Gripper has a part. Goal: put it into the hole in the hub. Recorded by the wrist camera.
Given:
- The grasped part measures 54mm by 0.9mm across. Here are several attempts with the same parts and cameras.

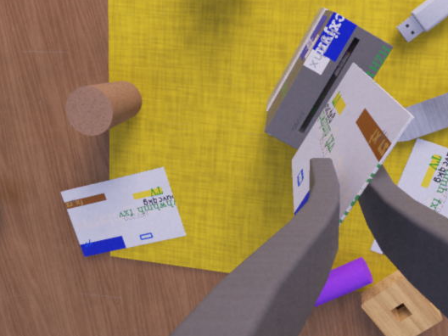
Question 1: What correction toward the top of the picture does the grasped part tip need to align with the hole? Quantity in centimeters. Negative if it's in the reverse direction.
0.76
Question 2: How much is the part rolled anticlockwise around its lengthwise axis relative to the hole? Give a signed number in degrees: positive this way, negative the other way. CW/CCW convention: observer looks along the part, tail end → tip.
-1
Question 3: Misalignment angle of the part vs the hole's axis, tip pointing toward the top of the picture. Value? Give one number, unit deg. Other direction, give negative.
0
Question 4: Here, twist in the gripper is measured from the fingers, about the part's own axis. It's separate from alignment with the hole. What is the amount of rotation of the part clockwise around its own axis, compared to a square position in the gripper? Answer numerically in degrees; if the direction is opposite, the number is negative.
30
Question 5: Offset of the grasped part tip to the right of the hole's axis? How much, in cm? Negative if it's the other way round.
-0.48
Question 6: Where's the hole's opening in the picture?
x=328, y=87

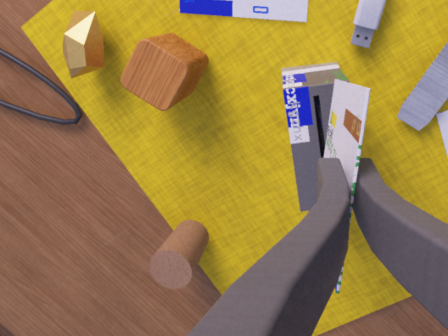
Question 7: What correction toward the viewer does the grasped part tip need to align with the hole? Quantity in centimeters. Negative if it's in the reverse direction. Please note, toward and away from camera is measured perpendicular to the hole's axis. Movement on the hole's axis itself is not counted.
-1.38
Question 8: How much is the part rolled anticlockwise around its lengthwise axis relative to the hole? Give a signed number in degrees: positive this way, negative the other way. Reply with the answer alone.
-15
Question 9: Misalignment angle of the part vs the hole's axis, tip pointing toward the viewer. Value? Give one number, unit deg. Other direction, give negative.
-9
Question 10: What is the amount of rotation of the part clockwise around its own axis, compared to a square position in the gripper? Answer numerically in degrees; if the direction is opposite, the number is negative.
8
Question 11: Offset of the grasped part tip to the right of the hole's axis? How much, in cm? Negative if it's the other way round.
0.37
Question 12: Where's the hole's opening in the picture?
x=322, y=146

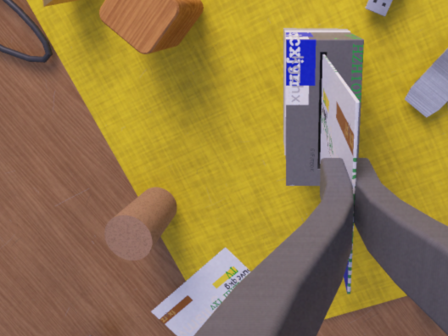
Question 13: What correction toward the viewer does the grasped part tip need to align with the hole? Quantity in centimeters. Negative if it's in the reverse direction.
0.00
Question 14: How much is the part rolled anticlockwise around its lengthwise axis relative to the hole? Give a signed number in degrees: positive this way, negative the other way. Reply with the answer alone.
0
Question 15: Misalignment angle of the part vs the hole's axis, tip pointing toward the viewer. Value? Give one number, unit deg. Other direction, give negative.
0
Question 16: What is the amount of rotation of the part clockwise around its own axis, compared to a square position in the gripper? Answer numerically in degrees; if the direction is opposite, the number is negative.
0
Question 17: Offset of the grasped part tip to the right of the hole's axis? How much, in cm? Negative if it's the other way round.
0.00
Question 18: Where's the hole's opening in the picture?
x=322, y=112

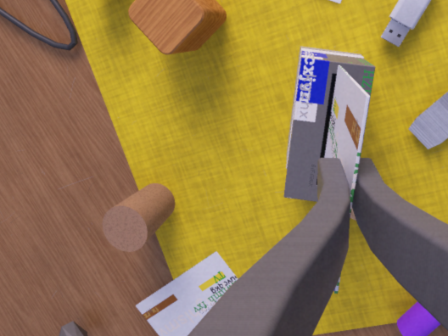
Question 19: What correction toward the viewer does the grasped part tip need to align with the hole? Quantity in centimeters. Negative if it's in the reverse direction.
-0.52
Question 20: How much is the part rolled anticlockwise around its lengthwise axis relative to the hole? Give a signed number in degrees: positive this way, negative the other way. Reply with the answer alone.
0
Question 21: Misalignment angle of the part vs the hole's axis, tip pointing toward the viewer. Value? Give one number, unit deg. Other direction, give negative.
-2
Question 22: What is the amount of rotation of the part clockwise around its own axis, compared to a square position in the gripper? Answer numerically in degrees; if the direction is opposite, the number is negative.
7
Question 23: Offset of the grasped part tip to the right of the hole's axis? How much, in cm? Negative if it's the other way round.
0.24
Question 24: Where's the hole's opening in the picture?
x=327, y=131

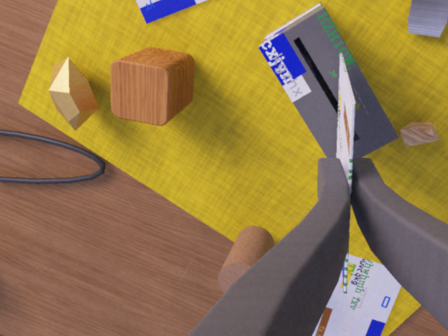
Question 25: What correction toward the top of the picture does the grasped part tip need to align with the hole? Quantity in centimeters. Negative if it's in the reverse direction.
0.89
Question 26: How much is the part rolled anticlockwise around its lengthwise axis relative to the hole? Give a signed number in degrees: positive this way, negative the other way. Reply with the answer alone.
-31
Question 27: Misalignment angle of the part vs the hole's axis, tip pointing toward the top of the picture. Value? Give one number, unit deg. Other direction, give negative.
0
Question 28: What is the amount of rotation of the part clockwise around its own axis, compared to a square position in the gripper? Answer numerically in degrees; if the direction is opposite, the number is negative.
0
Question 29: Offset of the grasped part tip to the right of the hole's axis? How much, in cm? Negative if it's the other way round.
0.53
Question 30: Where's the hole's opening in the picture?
x=327, y=91

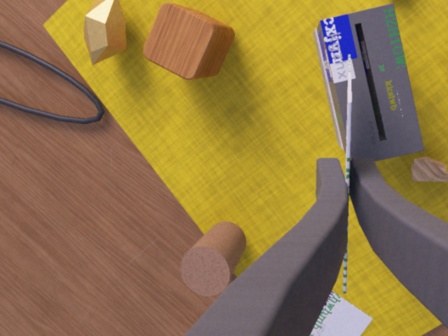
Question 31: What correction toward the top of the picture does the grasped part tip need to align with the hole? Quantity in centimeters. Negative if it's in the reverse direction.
1.38
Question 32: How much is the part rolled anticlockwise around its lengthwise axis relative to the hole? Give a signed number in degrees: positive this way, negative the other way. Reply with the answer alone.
-13
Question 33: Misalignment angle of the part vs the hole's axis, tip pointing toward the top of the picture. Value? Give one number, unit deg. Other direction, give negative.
10
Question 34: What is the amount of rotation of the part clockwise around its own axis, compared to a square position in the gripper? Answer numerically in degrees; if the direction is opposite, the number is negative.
-1
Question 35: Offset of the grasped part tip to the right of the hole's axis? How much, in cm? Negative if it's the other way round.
-1.10
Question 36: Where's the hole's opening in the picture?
x=370, y=82

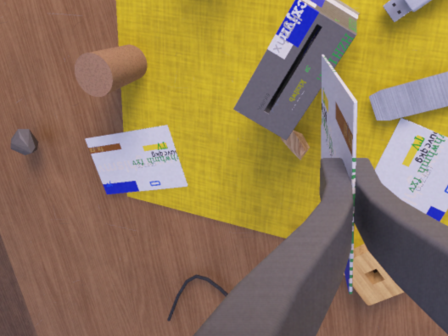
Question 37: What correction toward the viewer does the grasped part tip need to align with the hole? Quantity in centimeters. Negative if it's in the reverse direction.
0.48
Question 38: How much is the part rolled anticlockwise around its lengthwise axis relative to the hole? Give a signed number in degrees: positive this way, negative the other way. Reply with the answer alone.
31
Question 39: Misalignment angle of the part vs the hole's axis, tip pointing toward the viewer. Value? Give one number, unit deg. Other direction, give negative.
-11
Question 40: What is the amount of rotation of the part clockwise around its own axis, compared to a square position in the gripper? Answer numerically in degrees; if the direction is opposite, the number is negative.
-1
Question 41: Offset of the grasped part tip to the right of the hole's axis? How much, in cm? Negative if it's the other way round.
2.05
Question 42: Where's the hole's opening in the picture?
x=291, y=71

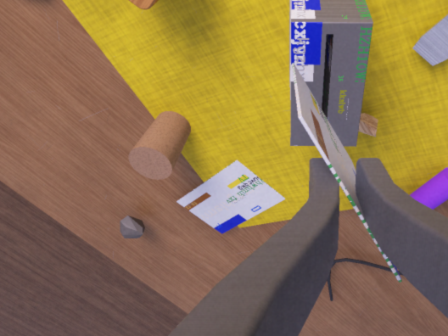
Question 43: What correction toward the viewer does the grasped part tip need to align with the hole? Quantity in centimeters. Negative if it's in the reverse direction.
0.70
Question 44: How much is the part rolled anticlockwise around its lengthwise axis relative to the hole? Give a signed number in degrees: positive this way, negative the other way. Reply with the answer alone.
31
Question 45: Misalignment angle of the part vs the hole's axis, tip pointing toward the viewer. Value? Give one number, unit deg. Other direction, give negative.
-22
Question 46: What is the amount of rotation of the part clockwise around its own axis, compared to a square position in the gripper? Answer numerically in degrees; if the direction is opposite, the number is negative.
-31
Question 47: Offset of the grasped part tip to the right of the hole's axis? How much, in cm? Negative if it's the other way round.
-0.29
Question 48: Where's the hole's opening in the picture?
x=326, y=88
